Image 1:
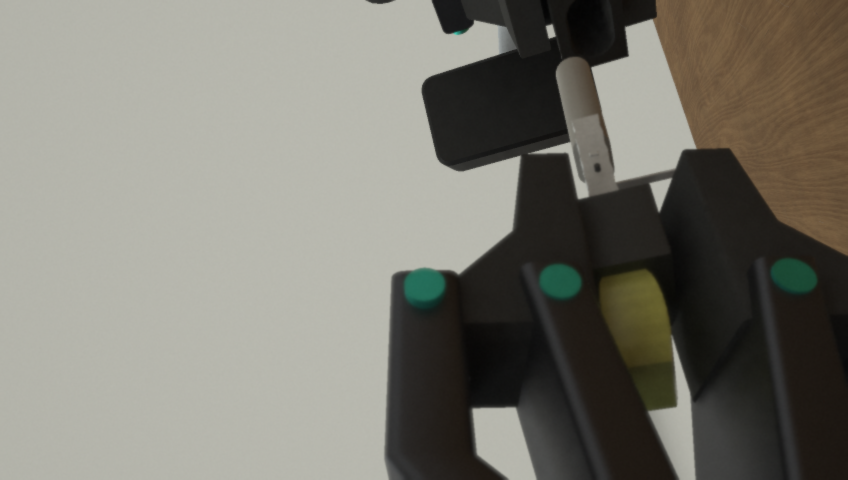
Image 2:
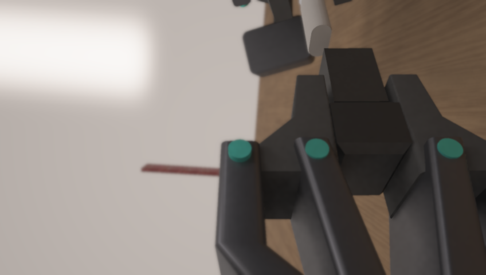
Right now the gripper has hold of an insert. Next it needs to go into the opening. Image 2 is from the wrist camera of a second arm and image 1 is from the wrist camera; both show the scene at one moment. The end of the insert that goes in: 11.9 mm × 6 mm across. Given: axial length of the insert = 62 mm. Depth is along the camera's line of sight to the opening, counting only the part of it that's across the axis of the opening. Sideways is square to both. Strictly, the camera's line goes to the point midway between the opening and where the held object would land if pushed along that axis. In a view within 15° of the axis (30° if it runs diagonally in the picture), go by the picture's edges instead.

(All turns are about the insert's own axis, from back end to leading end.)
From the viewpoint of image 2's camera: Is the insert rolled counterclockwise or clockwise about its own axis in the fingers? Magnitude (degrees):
17° clockwise

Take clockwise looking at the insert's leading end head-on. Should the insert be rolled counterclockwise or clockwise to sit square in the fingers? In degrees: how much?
17° counterclockwise
